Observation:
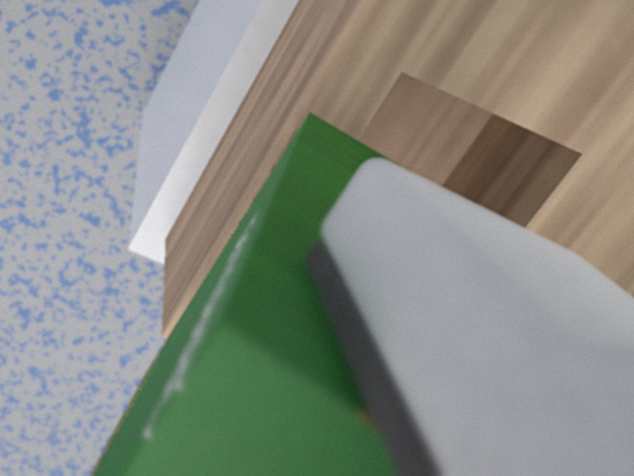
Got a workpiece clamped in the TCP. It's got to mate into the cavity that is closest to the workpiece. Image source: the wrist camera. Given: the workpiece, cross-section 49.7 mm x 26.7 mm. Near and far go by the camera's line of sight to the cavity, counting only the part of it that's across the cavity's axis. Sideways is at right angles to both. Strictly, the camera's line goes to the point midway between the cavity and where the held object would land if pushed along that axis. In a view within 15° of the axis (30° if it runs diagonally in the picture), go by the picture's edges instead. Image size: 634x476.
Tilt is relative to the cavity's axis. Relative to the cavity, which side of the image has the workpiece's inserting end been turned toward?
Right

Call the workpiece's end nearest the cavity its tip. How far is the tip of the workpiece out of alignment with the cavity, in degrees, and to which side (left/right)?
9 degrees, right

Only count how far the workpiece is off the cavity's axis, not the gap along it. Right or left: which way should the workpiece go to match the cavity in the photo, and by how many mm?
Right, 15.6 mm

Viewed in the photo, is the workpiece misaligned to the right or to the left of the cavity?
Left

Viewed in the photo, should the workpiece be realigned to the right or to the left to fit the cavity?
Right

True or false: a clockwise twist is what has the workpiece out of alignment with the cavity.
True

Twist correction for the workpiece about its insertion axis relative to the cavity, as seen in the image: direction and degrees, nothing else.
counterclockwise 2°

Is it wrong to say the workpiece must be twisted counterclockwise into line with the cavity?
No

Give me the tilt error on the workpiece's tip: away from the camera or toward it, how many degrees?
Away from the camera, 16°
